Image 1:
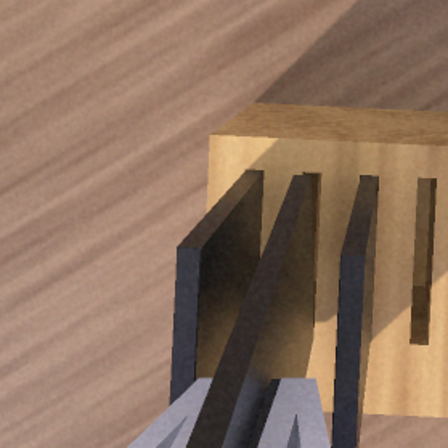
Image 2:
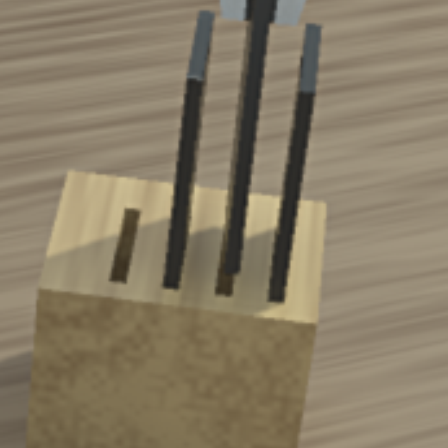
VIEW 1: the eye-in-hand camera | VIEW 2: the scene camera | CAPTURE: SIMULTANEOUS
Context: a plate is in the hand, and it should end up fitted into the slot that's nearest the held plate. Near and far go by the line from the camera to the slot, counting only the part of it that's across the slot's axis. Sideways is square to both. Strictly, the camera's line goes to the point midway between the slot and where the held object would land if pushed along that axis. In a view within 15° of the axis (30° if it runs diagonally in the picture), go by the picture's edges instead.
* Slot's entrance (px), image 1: (308, 255)
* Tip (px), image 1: (303, 257)
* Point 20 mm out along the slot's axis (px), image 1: (294, 292)
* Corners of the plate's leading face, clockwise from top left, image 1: (293, 174), (311, 174), (313, 337), (295, 337)
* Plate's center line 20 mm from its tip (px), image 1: (290, 307)
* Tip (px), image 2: (232, 244)
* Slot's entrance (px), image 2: (228, 257)
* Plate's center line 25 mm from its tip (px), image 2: (244, 135)
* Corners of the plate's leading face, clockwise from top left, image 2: (224, 214), (240, 215), (239, 275), (223, 274)
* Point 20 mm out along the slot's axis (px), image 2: (239, 176)
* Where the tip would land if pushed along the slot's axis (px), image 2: (229, 260)
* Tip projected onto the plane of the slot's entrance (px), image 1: (306, 250)

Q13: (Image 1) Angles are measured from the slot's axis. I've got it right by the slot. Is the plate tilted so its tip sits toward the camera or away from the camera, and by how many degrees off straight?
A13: Tip toward the camera, 5.4°

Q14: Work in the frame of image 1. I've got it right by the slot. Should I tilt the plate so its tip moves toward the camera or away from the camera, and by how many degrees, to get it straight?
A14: Tip away from the camera, 5.4°

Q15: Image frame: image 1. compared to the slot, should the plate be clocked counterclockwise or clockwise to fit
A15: clockwise

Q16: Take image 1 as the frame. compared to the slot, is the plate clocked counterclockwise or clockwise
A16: counterclockwise

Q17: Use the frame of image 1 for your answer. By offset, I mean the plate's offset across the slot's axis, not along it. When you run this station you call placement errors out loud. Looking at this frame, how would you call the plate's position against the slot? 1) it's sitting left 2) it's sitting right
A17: 1

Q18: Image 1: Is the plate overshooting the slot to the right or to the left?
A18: left

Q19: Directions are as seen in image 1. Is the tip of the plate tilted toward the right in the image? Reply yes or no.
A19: no
